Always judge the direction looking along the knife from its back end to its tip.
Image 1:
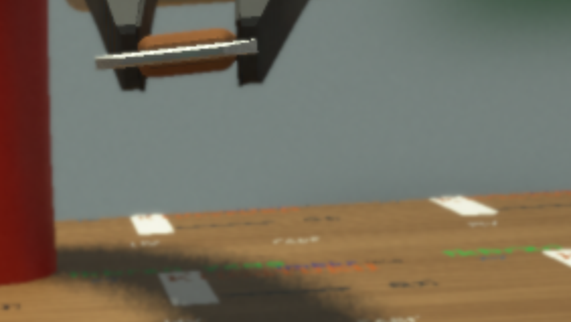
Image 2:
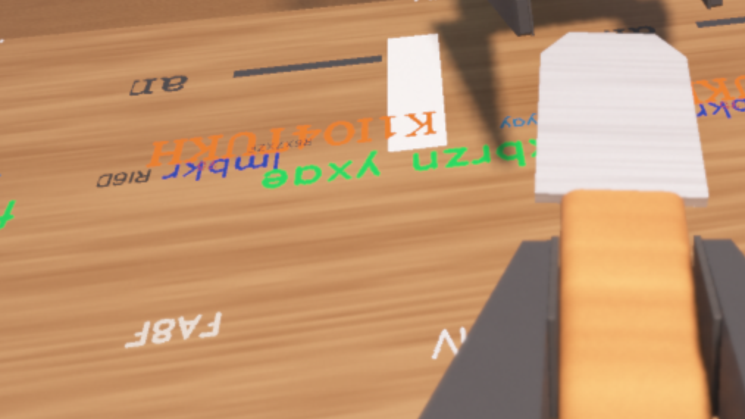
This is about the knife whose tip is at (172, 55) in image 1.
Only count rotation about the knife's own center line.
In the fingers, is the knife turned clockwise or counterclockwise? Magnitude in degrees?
clockwise, 3°
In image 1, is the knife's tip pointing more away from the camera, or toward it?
toward
